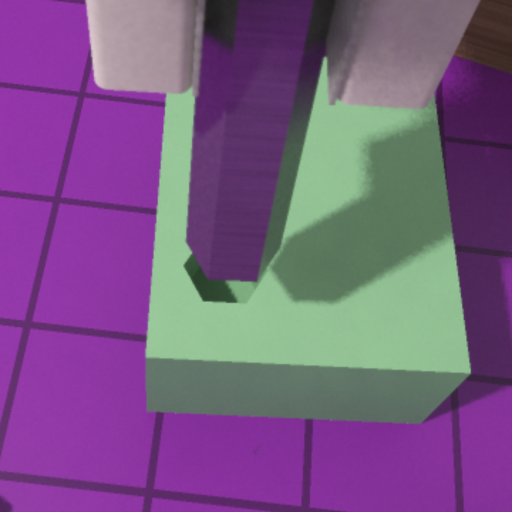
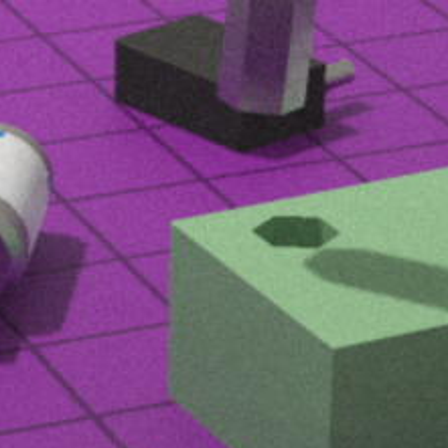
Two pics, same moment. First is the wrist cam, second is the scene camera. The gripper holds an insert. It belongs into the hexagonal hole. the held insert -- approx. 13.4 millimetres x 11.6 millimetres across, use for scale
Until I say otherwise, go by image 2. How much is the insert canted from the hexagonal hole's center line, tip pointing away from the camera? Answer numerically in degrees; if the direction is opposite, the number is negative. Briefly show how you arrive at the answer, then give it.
Tip at (260, 100)
10 mm back along its center line: (267, 38)
If it were straight, that would be at (262, 38)
The difference has a component of 1.2 px farther from the camera
At about 2.29 px/mm, that's 1.2 / 2.29 = 0.5 mm
Its rear end leans asin(0.5 / 10) = 3° that way, so its tip points closer to the camera
Answer: -3
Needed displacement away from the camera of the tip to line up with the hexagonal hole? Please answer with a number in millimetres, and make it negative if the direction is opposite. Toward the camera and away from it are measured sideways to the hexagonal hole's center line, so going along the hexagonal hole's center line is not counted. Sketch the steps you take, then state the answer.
Image 2: tip at (260, 100), hexagonal hole at (296, 231)
Image 1: tip at (233, 244), hexagonal hole at (225, 267)
Let g be the gap along the axis, d the offset away from image 2's camera, and s the offset to the right in image 2
s ≈ -6.2 mm
In image 2 it looks 19.8 mm out along the axis: 0.92 g + 0.4 d = 19.8
In image 1 it looks 0.5 mm across the axis (right is positive): -0.93 d + 0.38 s = 0.5
Solving: g = 22.9 mm, d = -3.1 mm
Answer: 3.1
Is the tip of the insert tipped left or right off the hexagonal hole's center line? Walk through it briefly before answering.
Tip at (260, 100)
10 mm back along its center line: (267, 38)
If it were straight, that would be at (262, 38)
The difference has a component of 5.5 px right
At about 6.6 px/mm, that's 5.5 / 6.6 = 0.8 mm
Its rear end leans asin(0.8 / 10) = 5° that way, so its tip points left
Answer: Left
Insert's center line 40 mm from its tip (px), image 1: (262, 41)
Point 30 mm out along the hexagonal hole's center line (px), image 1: (241, 177)
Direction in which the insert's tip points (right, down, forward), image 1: [-0.07, 0.62, 0.78]
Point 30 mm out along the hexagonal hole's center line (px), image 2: (302, 51)
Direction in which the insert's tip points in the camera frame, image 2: [-0.09, 0.88, 0.46]
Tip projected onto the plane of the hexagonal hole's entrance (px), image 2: (256, 238)
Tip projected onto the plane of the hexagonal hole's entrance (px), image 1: (222, 306)
